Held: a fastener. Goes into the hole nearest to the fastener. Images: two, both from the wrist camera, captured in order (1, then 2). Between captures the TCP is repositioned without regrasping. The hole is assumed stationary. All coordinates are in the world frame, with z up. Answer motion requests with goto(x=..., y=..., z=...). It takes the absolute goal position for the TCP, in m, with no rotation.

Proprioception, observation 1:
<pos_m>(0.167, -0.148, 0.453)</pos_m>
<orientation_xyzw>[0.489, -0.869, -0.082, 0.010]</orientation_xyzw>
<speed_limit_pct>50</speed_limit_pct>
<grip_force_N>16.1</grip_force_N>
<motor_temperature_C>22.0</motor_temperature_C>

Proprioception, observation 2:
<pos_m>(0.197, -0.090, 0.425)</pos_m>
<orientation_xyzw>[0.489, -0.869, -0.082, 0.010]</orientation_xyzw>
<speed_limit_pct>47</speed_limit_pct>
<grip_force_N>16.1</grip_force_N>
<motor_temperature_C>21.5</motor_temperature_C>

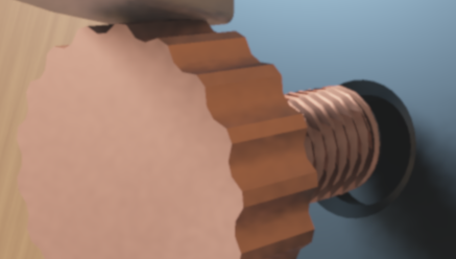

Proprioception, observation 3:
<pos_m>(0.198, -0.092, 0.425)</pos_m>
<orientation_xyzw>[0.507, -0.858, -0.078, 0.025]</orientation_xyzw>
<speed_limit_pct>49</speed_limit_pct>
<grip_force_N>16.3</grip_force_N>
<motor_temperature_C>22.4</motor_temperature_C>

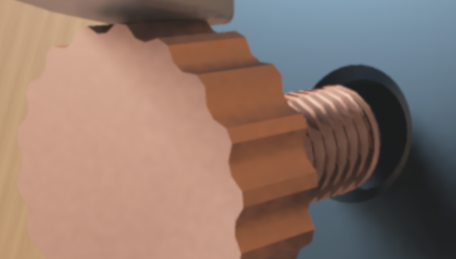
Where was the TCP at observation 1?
(0.167, -0.148, 0.453)
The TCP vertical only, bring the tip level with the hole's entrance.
goto(x=0.198, y=-0.092, z=0.421)
